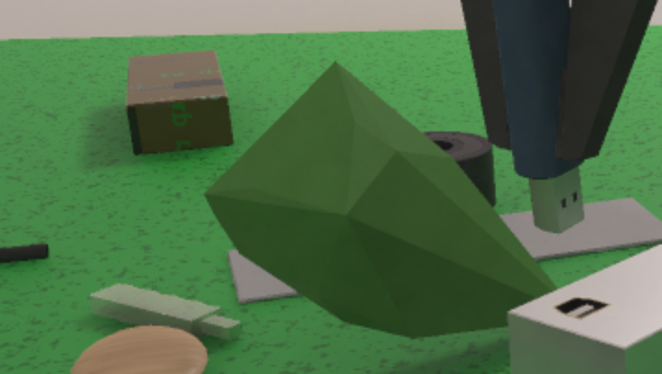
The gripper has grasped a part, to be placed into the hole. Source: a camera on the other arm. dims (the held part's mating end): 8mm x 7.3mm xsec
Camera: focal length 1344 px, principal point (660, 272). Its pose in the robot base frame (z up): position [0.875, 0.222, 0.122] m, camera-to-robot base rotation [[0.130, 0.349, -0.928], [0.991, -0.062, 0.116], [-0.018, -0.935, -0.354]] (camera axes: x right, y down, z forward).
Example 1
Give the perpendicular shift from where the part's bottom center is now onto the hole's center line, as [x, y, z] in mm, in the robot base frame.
[4.1, 3.4, 0.0]

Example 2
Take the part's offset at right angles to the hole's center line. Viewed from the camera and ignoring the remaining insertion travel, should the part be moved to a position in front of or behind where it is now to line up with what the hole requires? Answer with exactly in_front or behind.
in_front

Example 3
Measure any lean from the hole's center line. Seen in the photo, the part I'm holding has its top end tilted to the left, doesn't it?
Yes

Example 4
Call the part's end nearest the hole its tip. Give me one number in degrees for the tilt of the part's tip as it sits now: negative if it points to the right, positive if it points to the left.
-4°

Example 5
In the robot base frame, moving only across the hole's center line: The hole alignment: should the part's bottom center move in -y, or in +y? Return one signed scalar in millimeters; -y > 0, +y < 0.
-3.4

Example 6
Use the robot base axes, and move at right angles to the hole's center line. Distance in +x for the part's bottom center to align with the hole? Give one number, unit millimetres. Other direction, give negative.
4.1

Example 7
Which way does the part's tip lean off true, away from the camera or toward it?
Away

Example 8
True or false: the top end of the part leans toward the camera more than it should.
True

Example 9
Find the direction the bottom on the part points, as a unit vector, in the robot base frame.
[-0.06, 0.07, -1.00]
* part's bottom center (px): (557, 224)
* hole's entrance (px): (579, 307)
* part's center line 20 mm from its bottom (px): (546, 127)
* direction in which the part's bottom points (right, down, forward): [0.08, 0.91, 0.41]
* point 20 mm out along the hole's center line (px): (575, 210)

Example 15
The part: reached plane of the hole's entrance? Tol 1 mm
no
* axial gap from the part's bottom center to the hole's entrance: 16.1 mm
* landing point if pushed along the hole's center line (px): (561, 300)
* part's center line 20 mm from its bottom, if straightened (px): (553, 124)
